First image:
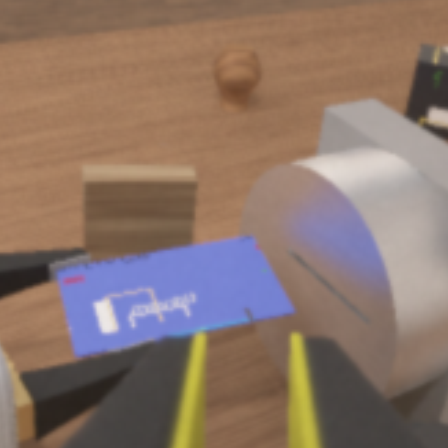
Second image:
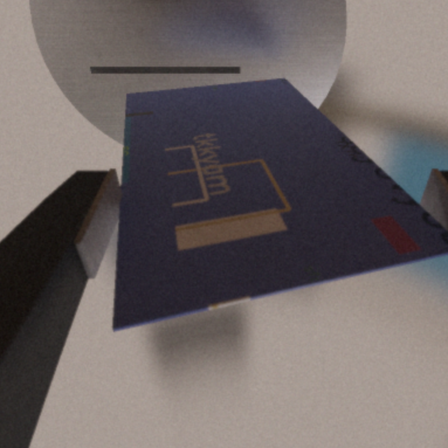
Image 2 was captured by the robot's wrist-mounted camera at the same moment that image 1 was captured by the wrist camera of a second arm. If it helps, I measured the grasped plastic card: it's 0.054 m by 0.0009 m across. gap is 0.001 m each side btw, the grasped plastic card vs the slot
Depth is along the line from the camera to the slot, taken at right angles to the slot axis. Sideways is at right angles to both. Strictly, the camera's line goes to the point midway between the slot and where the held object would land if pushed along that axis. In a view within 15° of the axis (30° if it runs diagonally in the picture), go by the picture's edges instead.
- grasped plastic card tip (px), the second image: (209, 86)
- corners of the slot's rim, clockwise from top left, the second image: (89, 66), (240, 66), (240, 73), (91, 73)
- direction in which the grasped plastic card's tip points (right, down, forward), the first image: [0.95, -0.17, 0.28]
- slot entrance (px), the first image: (326, 284)
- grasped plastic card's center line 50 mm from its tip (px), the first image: (155, 294)
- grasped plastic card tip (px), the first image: (272, 271)
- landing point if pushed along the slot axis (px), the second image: (212, 68)
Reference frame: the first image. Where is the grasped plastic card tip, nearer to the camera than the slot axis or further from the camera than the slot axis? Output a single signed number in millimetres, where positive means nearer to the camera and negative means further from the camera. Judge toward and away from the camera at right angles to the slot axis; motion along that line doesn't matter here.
-13.3
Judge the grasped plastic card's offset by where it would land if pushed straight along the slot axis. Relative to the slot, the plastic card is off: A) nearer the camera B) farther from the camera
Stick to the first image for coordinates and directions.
B
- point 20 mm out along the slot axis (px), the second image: (154, 94)
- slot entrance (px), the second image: (165, 70)
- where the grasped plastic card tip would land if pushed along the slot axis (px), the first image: (301, 263)
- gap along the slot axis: 15.3 mm
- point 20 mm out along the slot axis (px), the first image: (287, 297)
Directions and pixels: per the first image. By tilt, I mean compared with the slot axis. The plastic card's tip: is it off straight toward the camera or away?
Toward, by 14°.
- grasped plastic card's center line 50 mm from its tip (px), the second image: (245, 160)
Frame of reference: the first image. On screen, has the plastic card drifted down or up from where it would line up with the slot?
Up
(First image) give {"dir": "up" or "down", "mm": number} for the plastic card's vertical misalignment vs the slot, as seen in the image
{"dir": "up", "mm": 11.7}
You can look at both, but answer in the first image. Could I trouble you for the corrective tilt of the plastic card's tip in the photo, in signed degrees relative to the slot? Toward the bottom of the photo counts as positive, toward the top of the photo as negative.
-6°
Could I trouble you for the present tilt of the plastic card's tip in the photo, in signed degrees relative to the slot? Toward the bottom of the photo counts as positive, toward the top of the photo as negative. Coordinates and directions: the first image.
+6°
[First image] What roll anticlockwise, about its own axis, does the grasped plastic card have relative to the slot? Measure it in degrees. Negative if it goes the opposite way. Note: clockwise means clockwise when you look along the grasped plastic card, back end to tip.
0
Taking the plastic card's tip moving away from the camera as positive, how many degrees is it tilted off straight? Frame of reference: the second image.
11°
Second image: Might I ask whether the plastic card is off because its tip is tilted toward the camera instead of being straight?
No
